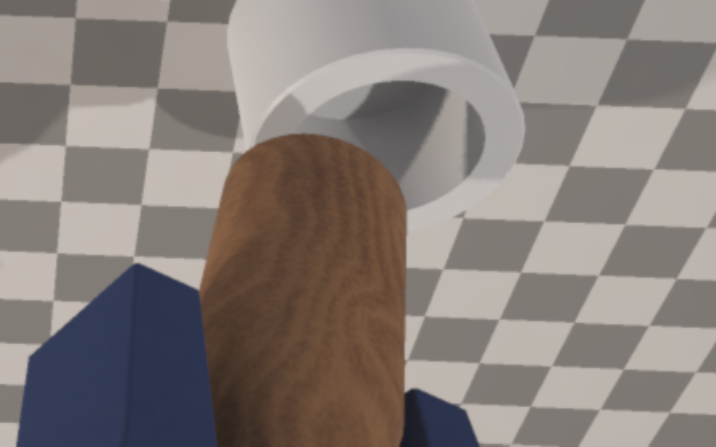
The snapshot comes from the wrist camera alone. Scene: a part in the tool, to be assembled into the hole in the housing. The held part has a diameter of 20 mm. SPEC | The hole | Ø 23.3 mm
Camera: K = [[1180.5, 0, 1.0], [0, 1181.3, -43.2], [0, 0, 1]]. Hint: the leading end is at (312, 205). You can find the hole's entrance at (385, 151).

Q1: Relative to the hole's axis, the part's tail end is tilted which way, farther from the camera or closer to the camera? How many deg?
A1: closer, 15°
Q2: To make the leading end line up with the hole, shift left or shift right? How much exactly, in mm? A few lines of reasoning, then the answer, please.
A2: Leading end at (312, 205), hole at (385, 151)
Gap along the axis ≈ 11.5 mm
Pushed straight in, it lands at (295, 131)
Its miss has a component of 81.5 px left
Scale that way ≈ 8.57 px/mm
Offset = 81.5 / 8.57 = 9.5 mm
Answer: right, 9.5 mm
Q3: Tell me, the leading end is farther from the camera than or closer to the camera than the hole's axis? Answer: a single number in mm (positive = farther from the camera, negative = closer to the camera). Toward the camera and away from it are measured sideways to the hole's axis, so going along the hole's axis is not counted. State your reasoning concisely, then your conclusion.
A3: Leading end at (312, 205), hole at (385, 151)
Gap along the axis ≈ 11.5 mm
Pushed straight in, it lands at (295, 131)
Its miss has a component of 37.9 px closer to the camera
Scale that way ≈ 5.76 px/mm
Offset = 37.9 / 5.76 = 6.6 mm
Answer: -6.6
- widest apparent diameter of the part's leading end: 177 px
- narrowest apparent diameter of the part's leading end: 135 px
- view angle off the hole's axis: 48°
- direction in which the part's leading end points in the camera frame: [0.30, -0.44, 0.85]
